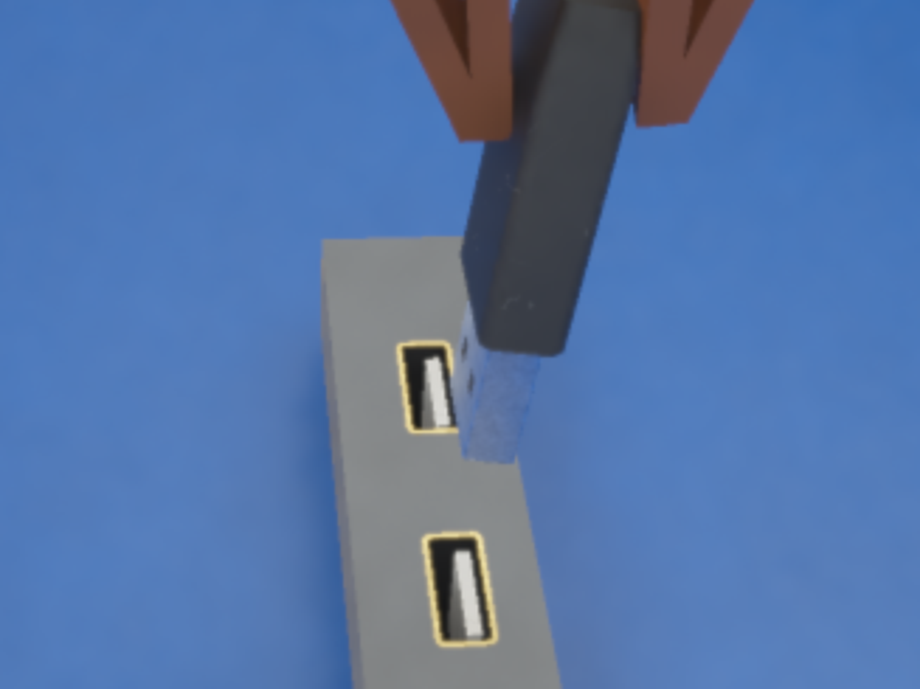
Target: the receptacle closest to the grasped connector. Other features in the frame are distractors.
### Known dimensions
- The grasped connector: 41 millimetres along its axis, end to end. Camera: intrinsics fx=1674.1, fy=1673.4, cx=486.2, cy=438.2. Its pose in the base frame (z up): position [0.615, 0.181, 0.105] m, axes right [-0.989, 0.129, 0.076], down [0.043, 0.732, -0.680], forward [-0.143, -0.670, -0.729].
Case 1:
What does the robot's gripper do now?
Swing the grasped connector's upper end 6° to the left and 13° toward the viewer, pivoting on its lower end. Twist it 3° anticlockwise, as seen from its upper end. Move the grasped connector 4.5 mm toward the viewer. Then slide it straight in.

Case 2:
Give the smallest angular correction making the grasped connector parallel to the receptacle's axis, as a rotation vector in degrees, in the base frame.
[-11, 9, 0]

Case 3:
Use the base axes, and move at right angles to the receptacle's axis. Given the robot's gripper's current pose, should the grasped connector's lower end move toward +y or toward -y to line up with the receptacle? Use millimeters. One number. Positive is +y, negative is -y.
+4.4

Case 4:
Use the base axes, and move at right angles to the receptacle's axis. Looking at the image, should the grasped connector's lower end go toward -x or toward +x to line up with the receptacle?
+x

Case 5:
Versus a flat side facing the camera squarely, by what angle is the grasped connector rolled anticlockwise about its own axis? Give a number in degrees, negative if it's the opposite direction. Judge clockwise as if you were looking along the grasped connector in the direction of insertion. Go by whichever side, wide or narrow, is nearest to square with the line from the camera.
+14
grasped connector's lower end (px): (480, 422)
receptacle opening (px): (459, 588)
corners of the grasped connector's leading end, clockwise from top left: (448, 381), (497, 386), (514, 466), (462, 461)
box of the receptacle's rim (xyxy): [426, 535, 493, 643]
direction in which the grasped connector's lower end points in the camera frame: [-0.20, 0.80, 0.56]
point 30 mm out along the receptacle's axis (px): (483, 356)
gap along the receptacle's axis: 17.7 mm
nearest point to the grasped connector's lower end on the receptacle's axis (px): (472, 460)
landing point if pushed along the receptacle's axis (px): (466, 551)
